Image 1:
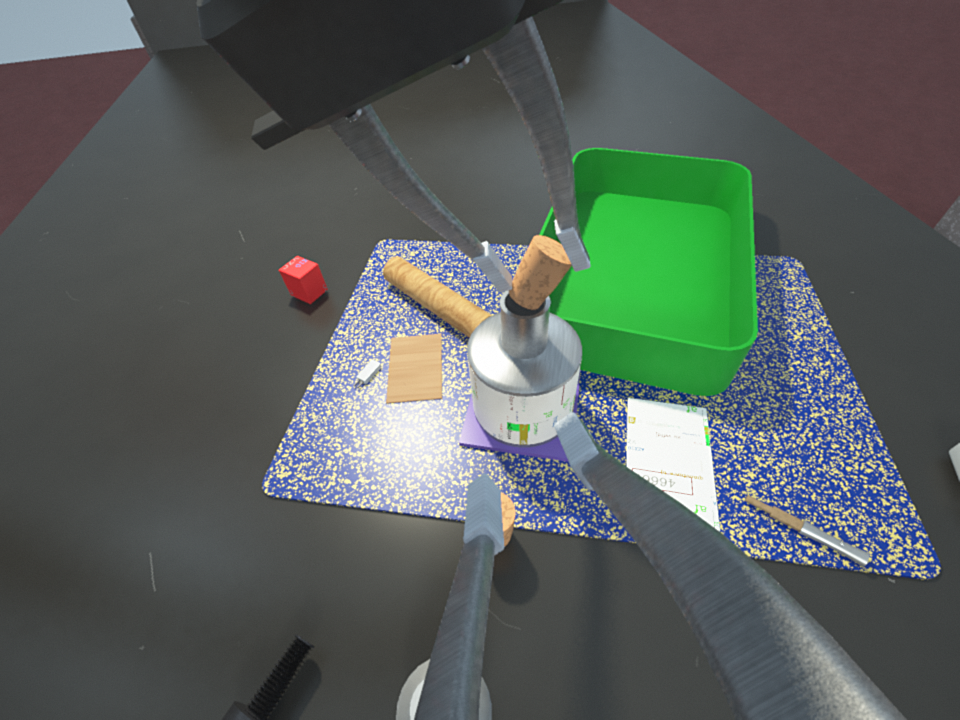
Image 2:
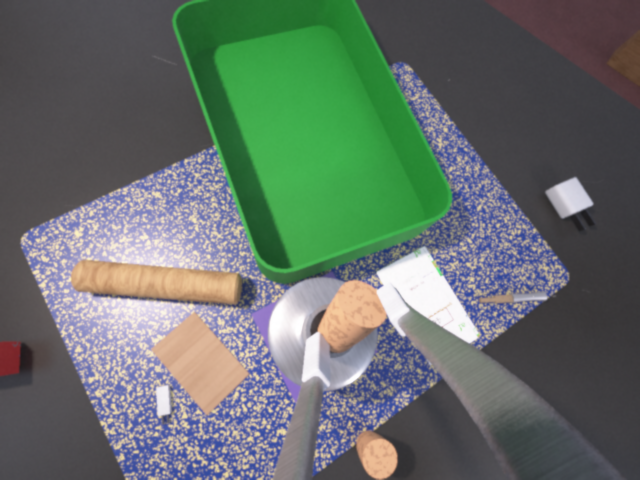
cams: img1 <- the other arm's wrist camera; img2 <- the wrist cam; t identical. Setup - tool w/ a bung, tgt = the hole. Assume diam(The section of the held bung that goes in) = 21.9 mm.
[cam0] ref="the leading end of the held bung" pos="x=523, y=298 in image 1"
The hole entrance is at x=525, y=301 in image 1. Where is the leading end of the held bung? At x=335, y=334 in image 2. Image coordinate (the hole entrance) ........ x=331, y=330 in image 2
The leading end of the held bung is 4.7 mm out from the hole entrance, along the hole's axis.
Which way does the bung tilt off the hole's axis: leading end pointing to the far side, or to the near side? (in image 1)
Near side
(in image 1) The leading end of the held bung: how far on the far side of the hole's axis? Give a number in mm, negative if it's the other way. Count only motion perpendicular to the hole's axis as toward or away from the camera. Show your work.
Leading end at x=523, y=298, hole at x=525, y=301
Gap along the axis ≈ 4.7 mm
Pushed straight in, it lands at x=523, y=304
Its miss has a component of 3.1 px to the near side
Scale that way ≈ 1.27 px/mm
Offset = 3.1 / 1.27 = 2.4 mm
So: -2.4
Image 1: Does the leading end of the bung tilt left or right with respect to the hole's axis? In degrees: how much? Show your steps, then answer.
Leading end at x=523, y=298
30 mm back along its center line: x=553, y=250
If it were straight, that would be at x=524, y=250
The difference has a component of 28.8 px right
At about 2.08 px/mm, that's 28.8 / 2.08 = 13.8 mm
Its tail end leans asin(13.8 / 30) = 27° that way, so its leading end points left
So: Left, 27°
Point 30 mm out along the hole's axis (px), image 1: x=526, y=255
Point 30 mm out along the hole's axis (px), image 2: x=342, y=328
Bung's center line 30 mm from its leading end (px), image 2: x=361, y=303
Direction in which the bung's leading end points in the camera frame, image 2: [-0.35, 0.63, 0.69]
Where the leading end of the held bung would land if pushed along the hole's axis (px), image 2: x=333, y=335
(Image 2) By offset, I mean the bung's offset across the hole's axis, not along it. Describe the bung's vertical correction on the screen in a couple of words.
Move it up
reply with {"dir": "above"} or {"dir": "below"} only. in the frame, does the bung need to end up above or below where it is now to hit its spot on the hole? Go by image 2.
{"dir": "above"}
